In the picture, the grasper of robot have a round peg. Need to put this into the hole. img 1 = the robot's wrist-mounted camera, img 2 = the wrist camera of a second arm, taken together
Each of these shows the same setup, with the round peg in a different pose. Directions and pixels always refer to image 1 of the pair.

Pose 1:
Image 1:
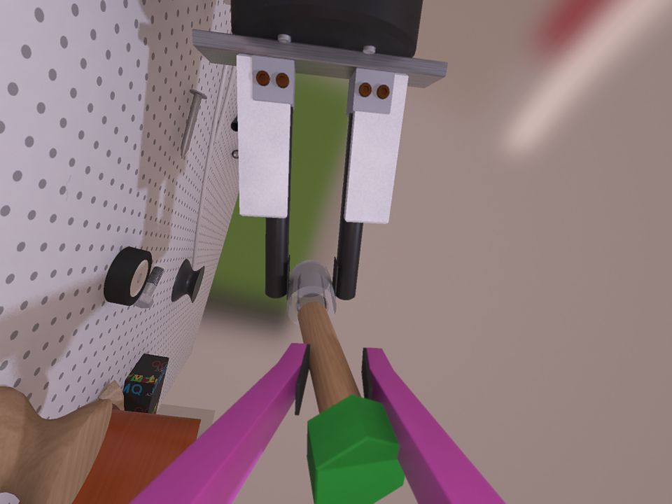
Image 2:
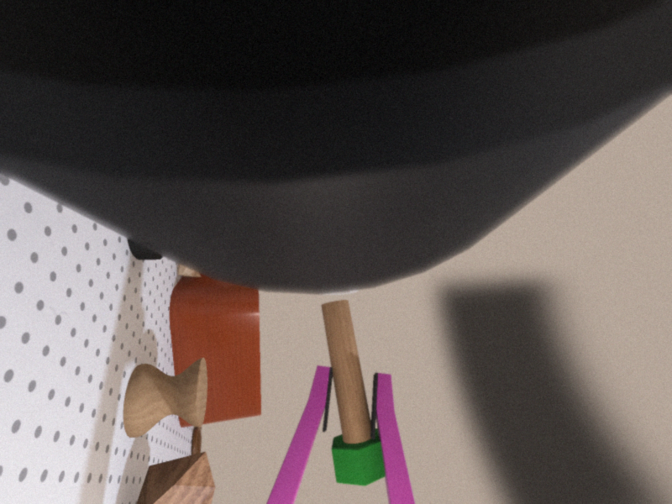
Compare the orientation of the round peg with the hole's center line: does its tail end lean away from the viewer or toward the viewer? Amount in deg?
0.7° away
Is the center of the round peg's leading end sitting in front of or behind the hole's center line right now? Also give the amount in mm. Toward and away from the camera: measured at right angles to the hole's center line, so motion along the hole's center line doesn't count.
0.2 mm behind
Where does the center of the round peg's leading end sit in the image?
(312, 314)
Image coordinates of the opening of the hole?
(311, 308)
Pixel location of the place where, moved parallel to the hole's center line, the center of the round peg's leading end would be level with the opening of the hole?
(311, 308)

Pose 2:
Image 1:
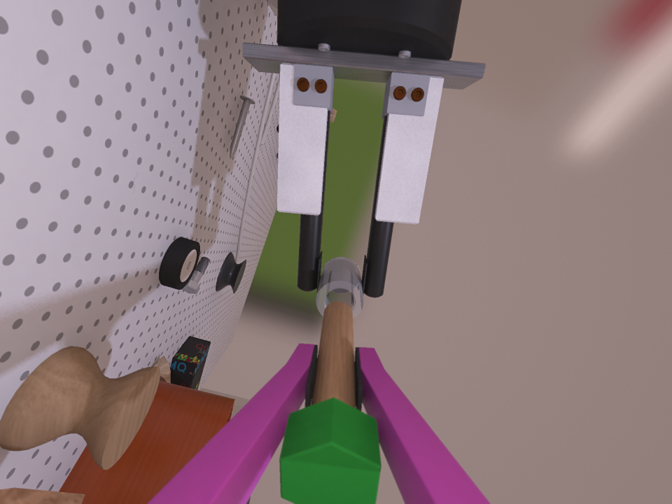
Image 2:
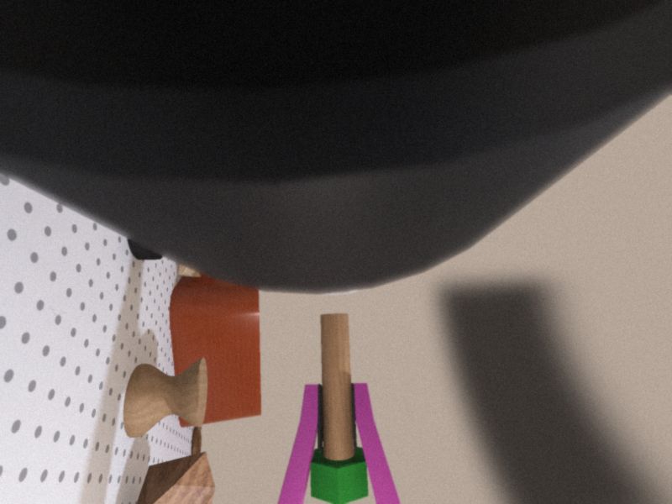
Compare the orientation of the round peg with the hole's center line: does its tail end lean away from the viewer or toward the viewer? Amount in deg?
0.4° away
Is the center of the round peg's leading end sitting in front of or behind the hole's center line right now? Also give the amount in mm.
0.1 mm behind
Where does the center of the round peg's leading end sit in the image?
(338, 314)
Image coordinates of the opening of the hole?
(339, 302)
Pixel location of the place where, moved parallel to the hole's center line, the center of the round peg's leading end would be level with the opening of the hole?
(338, 302)

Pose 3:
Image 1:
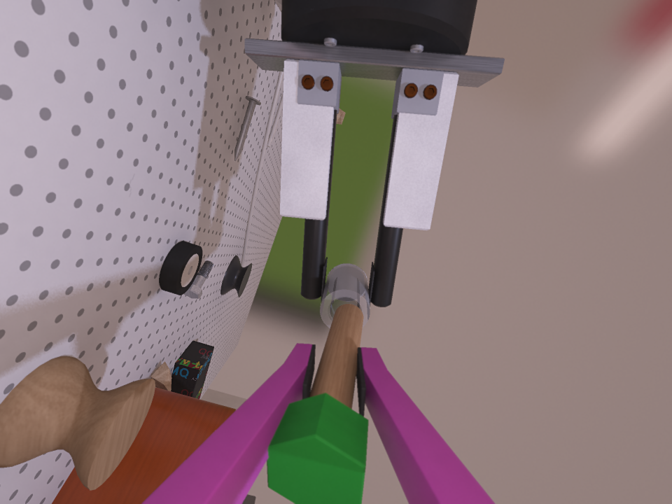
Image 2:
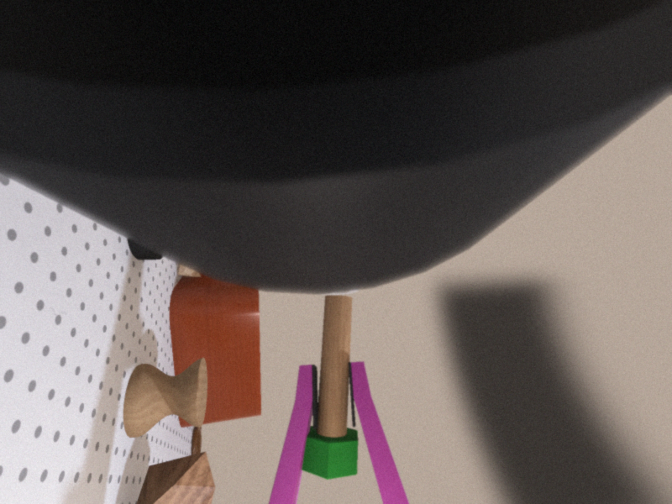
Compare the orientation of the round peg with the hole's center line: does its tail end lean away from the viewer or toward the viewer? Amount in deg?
0.8° toward
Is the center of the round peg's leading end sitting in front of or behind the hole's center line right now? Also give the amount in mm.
0.8 mm behind
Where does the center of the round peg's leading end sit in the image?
(348, 316)
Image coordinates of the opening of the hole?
(344, 312)
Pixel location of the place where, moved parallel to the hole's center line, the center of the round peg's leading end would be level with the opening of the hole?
(349, 313)

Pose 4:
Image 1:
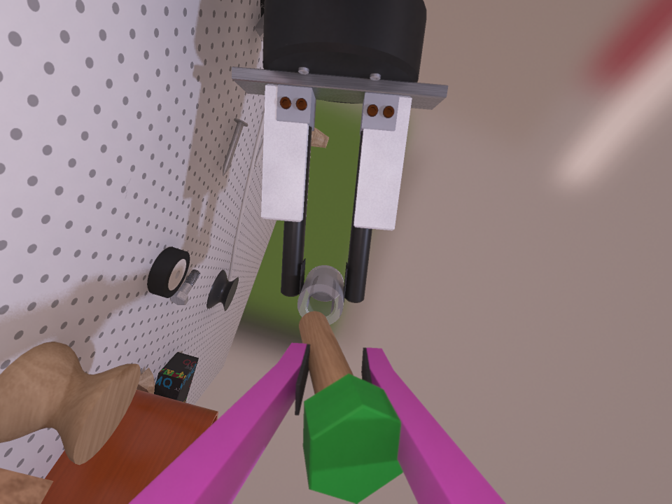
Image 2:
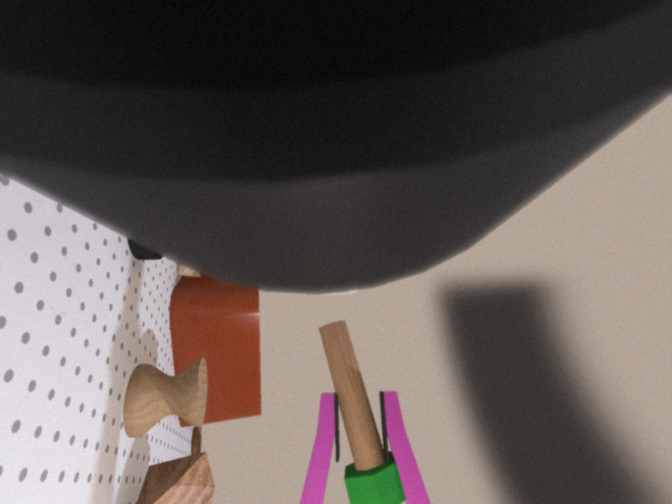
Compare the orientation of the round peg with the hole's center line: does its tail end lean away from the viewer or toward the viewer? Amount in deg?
6.8° toward
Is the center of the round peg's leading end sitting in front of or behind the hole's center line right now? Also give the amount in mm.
2.9 mm behind
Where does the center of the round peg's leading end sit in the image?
(313, 324)
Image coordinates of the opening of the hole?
(320, 305)
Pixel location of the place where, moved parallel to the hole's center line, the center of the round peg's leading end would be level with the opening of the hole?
(316, 309)
